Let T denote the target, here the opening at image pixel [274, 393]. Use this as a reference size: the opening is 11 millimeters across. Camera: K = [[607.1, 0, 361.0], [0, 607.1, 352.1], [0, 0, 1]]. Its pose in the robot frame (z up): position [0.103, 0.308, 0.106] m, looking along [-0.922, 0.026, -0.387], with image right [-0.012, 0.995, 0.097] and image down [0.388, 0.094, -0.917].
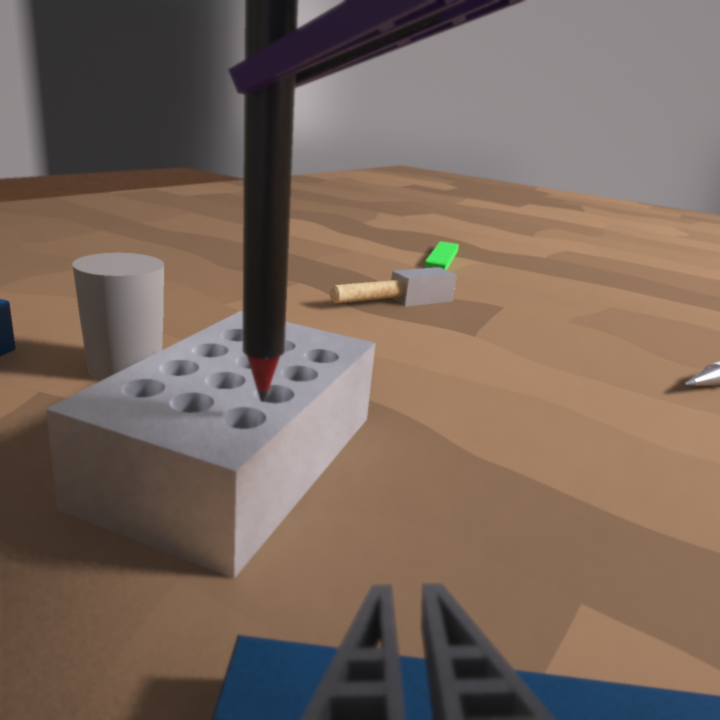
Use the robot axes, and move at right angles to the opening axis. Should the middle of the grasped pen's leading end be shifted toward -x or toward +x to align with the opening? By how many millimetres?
-x, 13.6 mm
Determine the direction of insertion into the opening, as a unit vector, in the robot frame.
[0.00, 0.00, -1.00]
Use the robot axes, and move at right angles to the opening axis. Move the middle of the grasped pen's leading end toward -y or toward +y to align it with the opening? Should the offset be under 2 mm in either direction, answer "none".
none
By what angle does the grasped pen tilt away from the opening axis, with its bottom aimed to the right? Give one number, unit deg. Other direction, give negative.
1
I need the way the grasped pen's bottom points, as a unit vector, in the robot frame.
[-0.02, 0.01, -1.00]
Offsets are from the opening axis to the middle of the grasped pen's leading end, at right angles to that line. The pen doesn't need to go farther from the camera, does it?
Yes, it does.
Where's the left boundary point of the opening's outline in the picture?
[253, 393]
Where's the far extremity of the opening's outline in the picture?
[274, 384]
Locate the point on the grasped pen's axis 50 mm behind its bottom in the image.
[267, 195]
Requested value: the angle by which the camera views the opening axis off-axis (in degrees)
63 degrees
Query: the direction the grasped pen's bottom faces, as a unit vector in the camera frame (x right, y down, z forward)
[-0.09, 0.91, 0.41]
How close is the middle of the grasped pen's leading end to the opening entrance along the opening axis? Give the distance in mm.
4.7 mm
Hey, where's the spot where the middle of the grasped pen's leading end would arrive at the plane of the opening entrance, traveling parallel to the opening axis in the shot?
[261, 417]
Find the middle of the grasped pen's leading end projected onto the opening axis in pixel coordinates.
[274, 378]
